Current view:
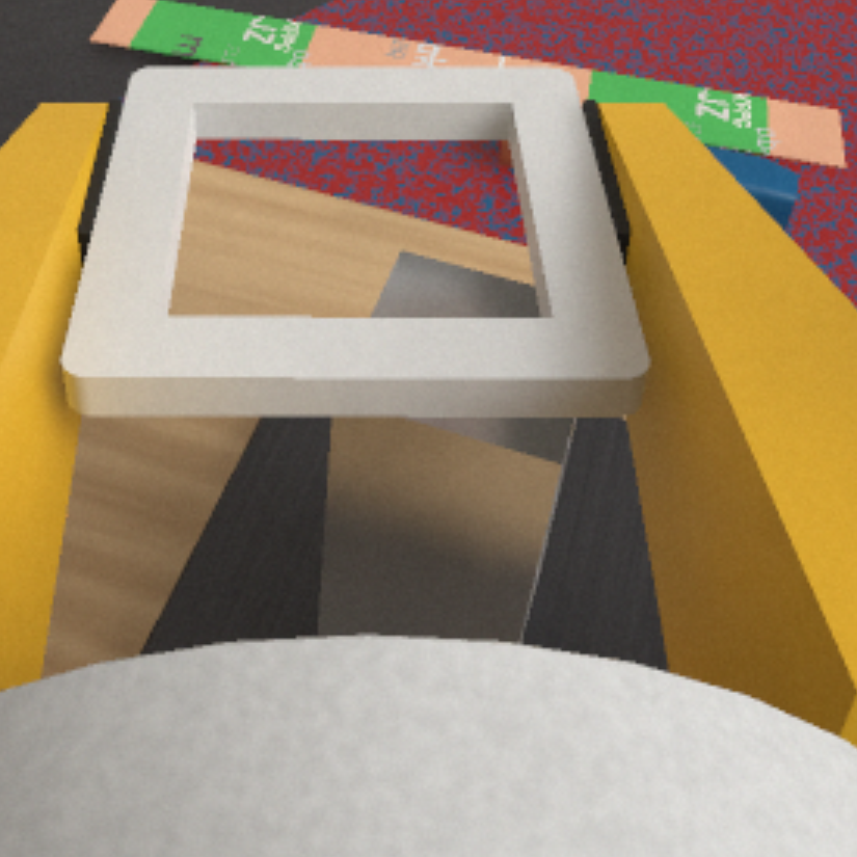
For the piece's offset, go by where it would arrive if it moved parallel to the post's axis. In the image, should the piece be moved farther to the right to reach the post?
Yes
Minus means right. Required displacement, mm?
-13 mm
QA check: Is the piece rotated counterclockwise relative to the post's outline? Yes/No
Yes
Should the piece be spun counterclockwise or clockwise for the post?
Clockwise
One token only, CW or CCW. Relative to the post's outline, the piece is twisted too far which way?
CCW
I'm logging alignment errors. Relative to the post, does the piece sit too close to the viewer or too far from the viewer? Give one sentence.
It sits too far from the viewer.
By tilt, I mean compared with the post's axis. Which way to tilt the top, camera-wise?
Toward the camera.
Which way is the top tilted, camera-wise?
Away from the camera.
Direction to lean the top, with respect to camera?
Toward the camera.
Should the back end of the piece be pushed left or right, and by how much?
Right, 3°
